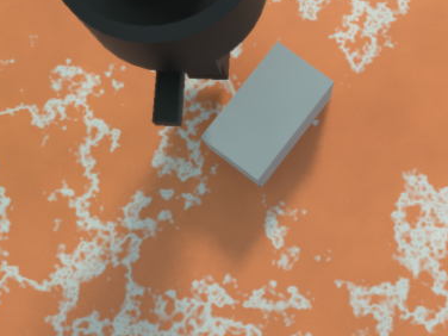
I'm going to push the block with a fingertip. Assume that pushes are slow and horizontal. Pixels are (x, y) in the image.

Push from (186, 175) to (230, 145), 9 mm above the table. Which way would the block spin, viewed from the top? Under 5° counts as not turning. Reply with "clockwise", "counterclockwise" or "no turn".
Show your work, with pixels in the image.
In the image, it goes mostly right.
The center of mass is at (269, 116).
The push's line passes through the center of mass.
Pushing right, through the center of mass, slides it with almost no turn.
Answer: no turn
